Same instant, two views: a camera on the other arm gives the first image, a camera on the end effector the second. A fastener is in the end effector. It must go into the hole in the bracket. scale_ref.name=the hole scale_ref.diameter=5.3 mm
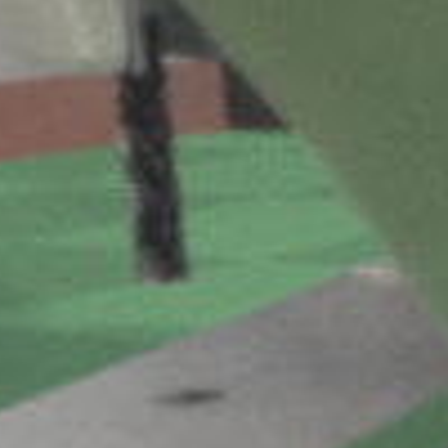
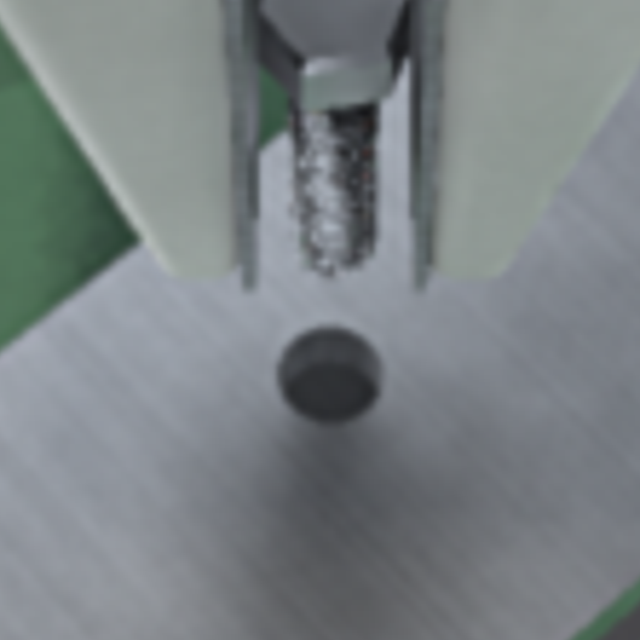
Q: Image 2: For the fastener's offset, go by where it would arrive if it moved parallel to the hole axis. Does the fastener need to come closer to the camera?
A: Yes.

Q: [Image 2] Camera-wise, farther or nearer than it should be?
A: Farther
